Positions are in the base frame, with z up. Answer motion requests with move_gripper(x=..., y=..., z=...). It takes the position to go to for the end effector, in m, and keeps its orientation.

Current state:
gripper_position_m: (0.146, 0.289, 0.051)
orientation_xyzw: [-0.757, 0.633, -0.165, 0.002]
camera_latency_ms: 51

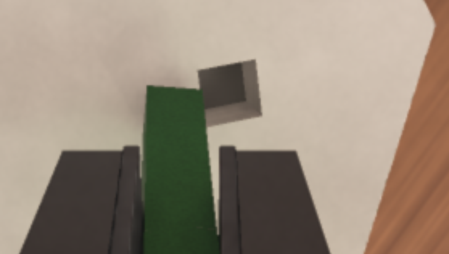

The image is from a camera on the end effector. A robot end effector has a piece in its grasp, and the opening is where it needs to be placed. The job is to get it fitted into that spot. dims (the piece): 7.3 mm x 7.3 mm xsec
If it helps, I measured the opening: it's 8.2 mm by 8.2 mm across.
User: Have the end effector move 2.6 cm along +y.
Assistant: move_gripper(x=0.146, y=0.315, z=0.051)
